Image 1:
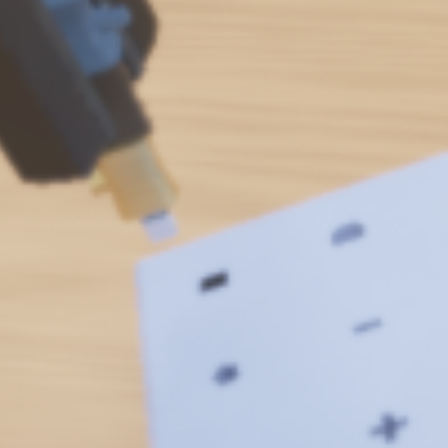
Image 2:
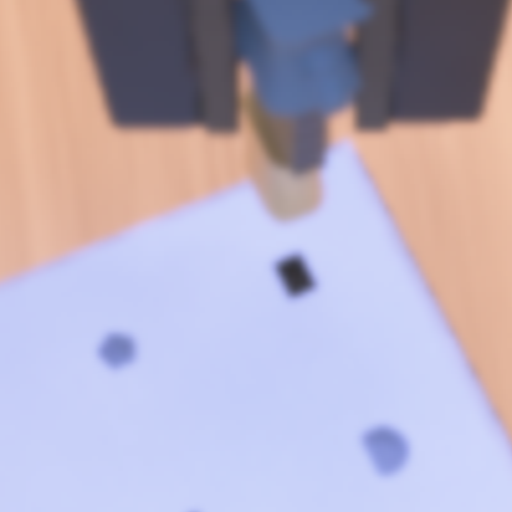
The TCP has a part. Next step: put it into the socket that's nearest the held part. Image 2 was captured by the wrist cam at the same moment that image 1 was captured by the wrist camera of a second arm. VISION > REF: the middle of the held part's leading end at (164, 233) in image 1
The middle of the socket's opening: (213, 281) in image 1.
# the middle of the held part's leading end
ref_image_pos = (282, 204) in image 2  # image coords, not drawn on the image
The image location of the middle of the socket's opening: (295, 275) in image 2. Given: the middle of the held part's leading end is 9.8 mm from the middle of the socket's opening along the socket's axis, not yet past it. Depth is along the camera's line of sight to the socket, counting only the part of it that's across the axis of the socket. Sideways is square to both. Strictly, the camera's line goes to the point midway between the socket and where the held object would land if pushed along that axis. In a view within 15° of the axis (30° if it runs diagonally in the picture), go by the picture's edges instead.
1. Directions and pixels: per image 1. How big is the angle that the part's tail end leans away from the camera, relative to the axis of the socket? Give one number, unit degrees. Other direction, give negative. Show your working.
If it were straight, the part would be seen about 53° from end-on
It's seen about 54° from end-on
Its tail end leans 54 - 53 = 1° further from the camera, so its tip points nearer to the camera
Final answer: 1
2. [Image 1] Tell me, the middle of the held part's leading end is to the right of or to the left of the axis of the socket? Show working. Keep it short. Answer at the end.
Tip at (164, 233), socket at (213, 281)
Gap along the axis ≈ 9.8 mm
Pushed straight in, it lands at (193, 288)
Its miss has a component of 21.1 px to the left
Scale that way ≈ 8.04 px/mm
Offset = 21.1 / 8.04 = 2.6 mm
Final answer: Left
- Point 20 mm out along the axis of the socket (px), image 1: (153, 165)
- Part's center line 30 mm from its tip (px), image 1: (68, 41)
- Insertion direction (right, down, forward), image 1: [0.33, 0.62, 0.71]
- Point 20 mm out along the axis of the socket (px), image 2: (295, 179)
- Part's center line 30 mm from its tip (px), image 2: (292, 22)
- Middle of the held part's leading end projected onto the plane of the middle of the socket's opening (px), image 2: (282, 249)
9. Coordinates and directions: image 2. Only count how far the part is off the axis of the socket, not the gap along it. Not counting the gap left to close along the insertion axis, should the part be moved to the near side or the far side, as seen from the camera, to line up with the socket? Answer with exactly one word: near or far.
near
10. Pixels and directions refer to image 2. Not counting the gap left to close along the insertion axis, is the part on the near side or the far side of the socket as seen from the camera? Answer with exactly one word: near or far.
far
